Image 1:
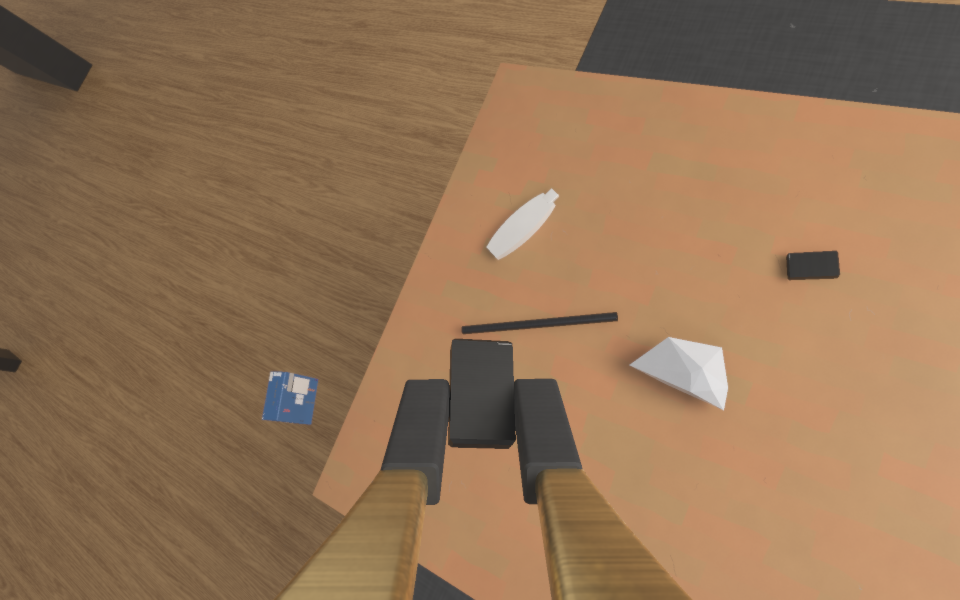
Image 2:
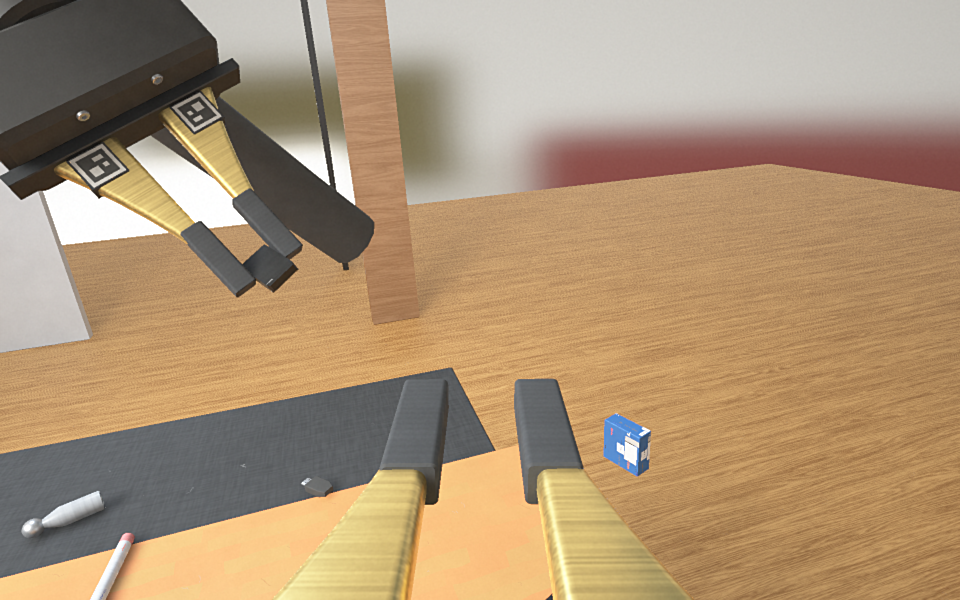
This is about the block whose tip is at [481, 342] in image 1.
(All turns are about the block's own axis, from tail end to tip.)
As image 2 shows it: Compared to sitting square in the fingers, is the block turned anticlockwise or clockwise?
anticlockwise
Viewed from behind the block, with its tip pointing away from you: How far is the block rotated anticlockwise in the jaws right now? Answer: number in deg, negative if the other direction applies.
-7.8
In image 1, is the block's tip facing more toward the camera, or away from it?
away
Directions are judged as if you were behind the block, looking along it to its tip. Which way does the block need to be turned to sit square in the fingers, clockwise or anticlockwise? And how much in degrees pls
anticlockwise, 7.8°
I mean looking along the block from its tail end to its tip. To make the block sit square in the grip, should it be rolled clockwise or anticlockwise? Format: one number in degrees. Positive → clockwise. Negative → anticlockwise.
-7.8
